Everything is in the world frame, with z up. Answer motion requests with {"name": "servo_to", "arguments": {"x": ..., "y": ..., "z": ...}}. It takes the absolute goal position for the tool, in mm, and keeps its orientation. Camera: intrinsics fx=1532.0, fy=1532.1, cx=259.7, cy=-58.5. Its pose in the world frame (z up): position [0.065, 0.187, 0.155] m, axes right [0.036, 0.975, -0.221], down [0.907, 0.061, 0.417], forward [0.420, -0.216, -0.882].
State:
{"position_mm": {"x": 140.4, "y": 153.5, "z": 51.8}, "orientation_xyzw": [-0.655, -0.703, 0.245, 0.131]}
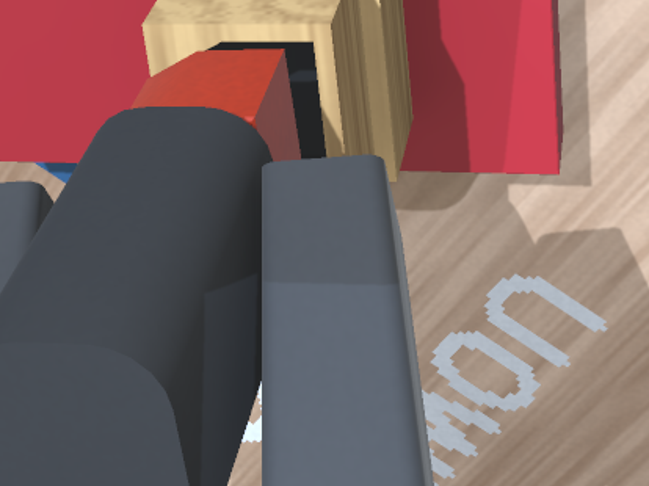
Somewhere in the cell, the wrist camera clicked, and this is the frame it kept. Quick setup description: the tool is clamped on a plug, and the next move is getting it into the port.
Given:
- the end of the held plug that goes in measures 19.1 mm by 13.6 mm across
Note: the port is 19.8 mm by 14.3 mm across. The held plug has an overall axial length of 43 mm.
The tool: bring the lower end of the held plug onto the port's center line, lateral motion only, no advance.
{"name": "servo_to", "arguments": {"x": 140.4, "y": 155.3, "z": 51.8}}
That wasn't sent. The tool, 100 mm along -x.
{"name": "servo_to", "arguments": {"x": 40.4, "y": 153.5, "z": 51.8}}
